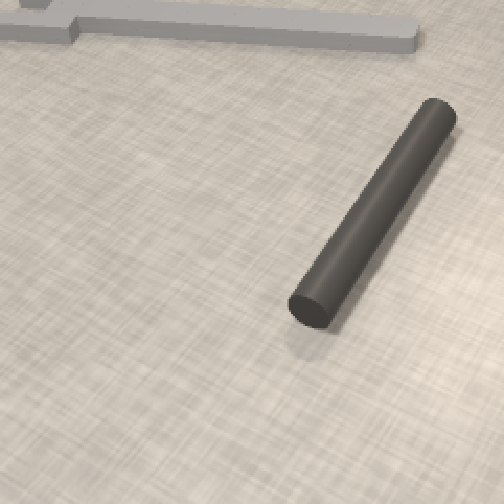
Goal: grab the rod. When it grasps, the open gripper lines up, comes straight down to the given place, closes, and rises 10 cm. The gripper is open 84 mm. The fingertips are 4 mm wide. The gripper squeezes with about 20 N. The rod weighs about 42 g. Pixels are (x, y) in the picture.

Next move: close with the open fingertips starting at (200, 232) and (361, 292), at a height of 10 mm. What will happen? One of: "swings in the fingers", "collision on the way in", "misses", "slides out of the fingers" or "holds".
holds
